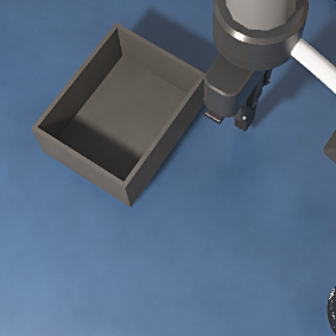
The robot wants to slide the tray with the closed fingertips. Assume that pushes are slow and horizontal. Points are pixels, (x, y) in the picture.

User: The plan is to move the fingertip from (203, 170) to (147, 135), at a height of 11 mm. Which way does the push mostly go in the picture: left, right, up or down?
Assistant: left

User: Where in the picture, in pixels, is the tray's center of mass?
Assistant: (124, 117)

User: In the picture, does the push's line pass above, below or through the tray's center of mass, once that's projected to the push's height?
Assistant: Through it

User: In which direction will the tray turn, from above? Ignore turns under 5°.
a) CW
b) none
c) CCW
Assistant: b
